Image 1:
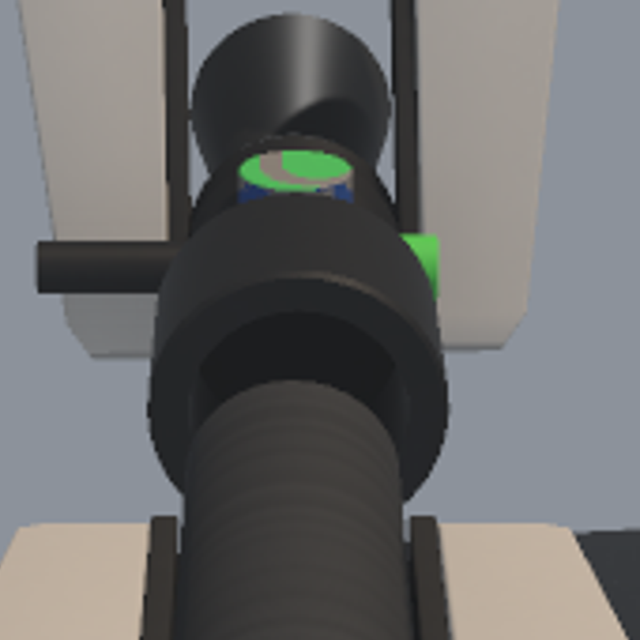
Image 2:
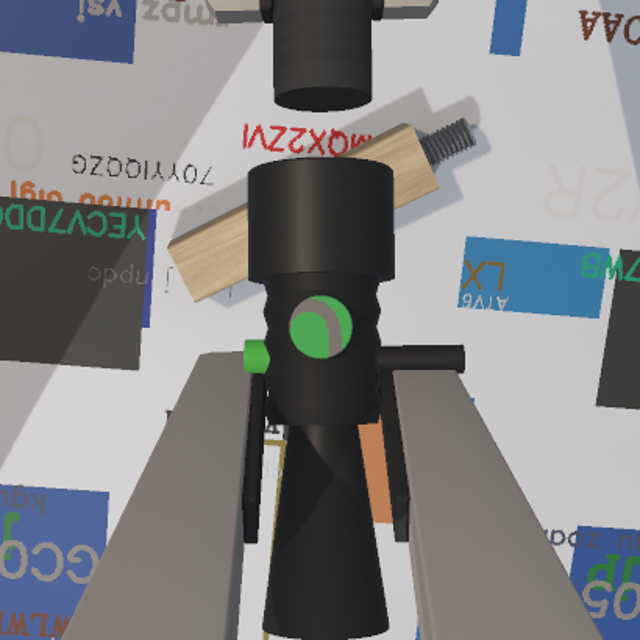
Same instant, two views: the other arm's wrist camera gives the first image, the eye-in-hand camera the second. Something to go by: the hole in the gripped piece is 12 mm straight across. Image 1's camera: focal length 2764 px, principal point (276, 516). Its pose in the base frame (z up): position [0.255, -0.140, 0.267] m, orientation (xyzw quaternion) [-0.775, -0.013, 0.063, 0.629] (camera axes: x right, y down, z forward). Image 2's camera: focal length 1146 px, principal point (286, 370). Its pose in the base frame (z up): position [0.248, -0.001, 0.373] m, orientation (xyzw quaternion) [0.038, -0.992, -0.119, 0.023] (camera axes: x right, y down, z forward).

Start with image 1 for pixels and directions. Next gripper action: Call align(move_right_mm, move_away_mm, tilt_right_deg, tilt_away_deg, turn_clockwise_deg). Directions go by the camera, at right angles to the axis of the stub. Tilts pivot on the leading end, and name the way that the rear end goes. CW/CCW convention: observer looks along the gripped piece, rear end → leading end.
align(-0.4, 0.0, 0, 0, 0)
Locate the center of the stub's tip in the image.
(292, 478)
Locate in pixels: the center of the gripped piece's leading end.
(298, 413)
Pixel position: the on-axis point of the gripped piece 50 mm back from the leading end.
(290, 116)
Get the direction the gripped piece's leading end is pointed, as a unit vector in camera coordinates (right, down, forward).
[0.00, 0.45, -0.89]
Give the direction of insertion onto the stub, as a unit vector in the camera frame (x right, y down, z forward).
[0.00, 0.45, -0.89]
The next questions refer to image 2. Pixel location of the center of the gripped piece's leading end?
(320, 171)
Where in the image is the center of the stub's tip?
(322, 99)
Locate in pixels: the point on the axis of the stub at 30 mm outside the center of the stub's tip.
(325, 365)
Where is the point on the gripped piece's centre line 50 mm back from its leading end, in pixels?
(325, 617)
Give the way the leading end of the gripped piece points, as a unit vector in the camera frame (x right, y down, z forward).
[-0.01, -1.00, 0.03]
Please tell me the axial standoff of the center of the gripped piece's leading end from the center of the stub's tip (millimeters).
8.1 mm
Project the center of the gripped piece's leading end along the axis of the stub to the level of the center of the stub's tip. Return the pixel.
(319, 99)
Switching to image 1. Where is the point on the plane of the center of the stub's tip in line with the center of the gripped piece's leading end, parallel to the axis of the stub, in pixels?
(299, 479)
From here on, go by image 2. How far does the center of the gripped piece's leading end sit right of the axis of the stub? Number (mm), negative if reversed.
-0.4
